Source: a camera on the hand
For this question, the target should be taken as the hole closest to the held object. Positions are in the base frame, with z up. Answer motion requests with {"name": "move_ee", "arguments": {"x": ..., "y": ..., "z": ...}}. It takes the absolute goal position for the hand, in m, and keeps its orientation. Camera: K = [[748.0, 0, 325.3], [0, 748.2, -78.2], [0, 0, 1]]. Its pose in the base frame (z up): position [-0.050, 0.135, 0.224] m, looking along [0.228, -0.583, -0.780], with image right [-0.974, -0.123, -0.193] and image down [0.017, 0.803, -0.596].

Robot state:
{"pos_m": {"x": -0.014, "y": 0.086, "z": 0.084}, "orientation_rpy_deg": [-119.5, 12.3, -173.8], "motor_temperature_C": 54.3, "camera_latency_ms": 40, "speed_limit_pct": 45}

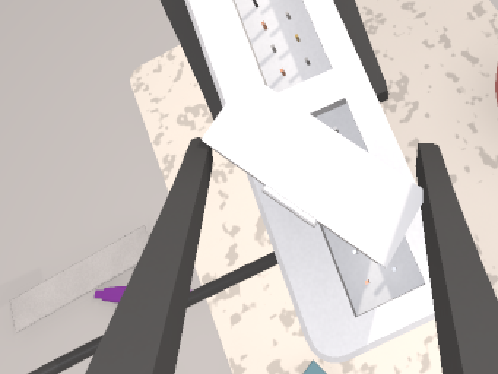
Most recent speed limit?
45%
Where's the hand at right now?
{"x": -0.014, "y": 0.086, "z": 0.084}
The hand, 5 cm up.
{"name": "move_ee", "arguments": {"x": -0.014, "y": 0.086, "z": 0.134}}
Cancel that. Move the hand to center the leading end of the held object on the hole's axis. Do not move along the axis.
{"name": "move_ee", "arguments": {"x": -0.021, "y": 0.090, "z": 0.082}}
